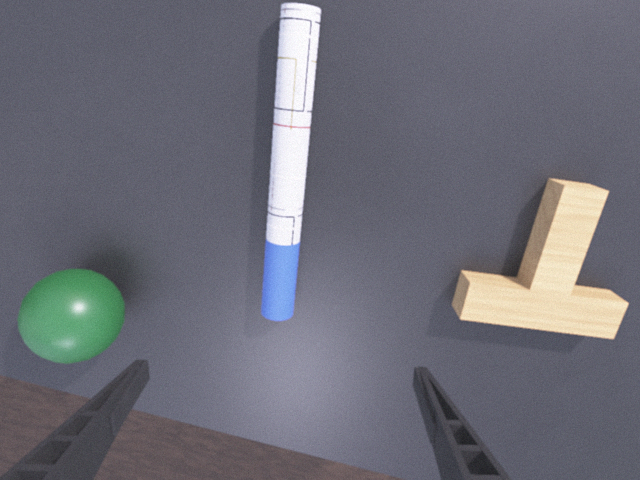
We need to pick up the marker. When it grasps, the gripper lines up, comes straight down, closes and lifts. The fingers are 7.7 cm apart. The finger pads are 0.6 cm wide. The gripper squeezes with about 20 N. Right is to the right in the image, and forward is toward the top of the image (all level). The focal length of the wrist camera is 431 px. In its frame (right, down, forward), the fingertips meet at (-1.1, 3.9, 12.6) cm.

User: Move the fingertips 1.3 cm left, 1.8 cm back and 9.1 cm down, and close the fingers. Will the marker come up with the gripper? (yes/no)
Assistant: yes

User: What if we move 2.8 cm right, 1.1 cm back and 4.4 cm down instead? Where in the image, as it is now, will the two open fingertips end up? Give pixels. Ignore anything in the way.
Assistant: (265, 324) and (459, 329)

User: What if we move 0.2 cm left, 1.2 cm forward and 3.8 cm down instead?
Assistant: (178, 276) and (389, 282)

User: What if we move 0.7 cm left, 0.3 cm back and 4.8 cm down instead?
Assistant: (179, 300) and (372, 305)

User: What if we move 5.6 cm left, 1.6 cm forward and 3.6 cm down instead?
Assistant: (26, 269) and (241, 274)
